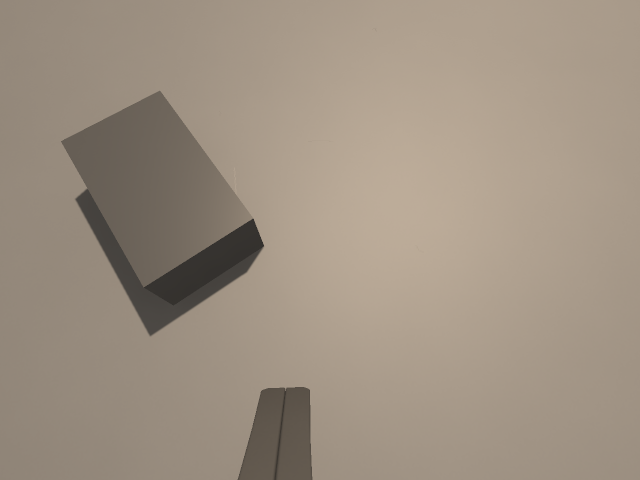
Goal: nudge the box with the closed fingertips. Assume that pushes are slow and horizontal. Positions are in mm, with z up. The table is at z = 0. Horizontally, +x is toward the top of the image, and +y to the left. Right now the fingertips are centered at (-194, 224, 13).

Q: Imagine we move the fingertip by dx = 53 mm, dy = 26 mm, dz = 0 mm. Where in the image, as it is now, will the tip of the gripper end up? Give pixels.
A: (212, 217)

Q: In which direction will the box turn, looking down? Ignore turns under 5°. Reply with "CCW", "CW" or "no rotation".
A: CCW
